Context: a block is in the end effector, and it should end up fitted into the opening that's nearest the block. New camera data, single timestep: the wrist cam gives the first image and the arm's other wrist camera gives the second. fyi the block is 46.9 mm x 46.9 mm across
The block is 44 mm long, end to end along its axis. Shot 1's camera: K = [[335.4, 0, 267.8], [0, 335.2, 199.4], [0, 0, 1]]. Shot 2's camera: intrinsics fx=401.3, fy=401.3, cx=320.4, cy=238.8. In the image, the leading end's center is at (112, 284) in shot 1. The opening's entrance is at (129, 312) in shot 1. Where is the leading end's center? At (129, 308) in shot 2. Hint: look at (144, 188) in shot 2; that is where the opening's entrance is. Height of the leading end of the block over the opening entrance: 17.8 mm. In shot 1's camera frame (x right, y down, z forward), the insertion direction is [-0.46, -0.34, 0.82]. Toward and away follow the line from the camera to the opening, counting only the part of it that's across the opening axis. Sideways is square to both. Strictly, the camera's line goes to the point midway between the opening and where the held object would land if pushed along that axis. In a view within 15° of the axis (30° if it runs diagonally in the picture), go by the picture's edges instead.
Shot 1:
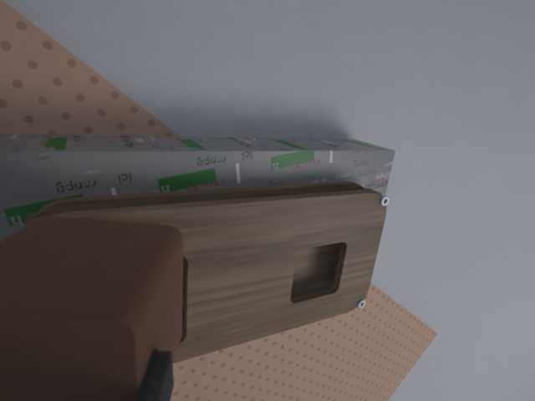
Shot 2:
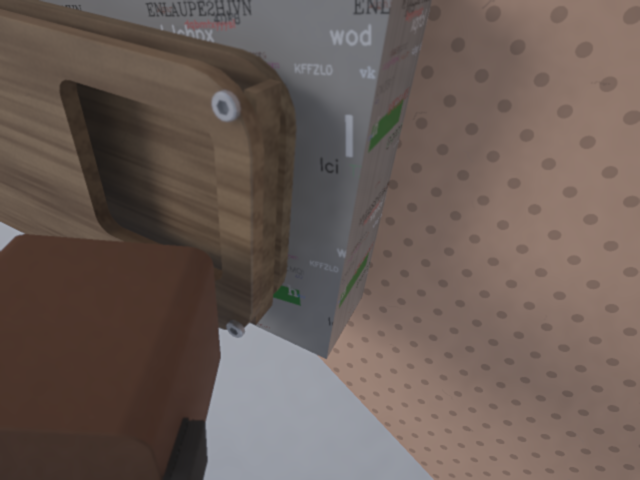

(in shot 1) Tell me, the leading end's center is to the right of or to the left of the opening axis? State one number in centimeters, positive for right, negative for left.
-0.42
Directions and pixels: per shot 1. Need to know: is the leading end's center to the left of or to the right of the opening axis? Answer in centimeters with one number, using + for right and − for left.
-0.42
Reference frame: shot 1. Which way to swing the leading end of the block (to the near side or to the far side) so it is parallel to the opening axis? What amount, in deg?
2.6° to the near side
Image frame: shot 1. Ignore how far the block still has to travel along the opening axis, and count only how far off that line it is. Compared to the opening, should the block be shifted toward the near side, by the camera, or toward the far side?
Toward the far side, 26.7 mm.
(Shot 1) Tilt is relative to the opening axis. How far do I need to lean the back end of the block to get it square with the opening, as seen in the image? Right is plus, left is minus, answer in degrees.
25.5°
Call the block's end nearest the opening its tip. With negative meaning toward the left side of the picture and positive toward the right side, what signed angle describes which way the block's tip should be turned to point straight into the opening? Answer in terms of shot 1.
-25.5°
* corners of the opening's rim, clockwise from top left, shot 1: (55, 272), (188, 253), (186, 342), (69, 374)
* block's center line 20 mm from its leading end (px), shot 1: (83, 324)
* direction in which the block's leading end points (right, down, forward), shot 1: [-0.03, -0.33, 0.94]
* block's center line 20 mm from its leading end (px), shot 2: (96, 373)
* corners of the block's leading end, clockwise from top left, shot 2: (4, 231), (212, 247), (222, 365), (64, 355)
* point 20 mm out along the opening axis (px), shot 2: (78, 225)
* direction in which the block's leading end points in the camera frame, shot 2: [0.00, -0.62, 0.79]
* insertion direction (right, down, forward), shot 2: [0.43, -0.52, 0.74]
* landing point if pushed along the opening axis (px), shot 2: (175, 270)
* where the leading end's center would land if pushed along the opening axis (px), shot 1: (108, 258)
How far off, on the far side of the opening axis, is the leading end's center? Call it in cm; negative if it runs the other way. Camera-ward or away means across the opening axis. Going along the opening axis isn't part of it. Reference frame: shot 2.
+1.37
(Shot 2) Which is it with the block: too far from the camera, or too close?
Too far from the camera, 13.7 mm.
